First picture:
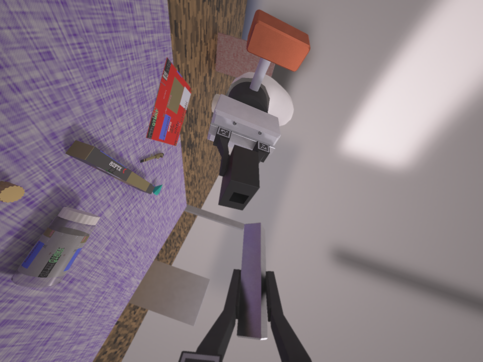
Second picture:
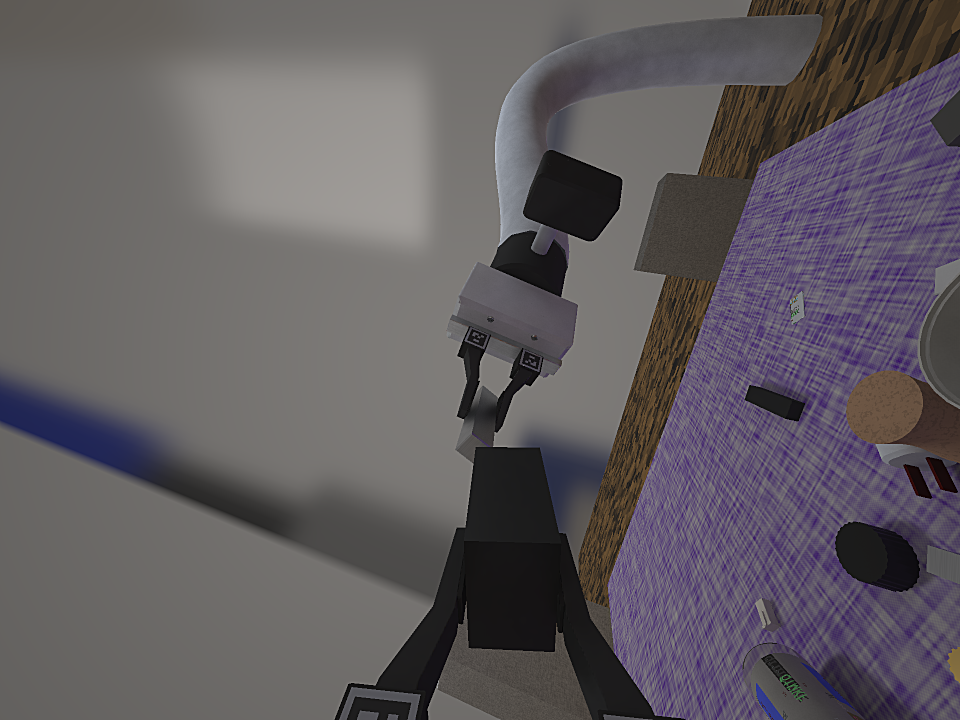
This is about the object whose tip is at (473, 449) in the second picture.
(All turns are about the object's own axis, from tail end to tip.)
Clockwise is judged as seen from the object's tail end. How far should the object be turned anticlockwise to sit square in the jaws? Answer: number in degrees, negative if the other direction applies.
-17.4
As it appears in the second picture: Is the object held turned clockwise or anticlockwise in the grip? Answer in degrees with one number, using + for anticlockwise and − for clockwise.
-17.4
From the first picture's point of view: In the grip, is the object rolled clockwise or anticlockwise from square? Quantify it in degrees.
Anticlockwise, 17.4°
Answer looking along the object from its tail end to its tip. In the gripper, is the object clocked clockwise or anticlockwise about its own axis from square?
Anticlockwise
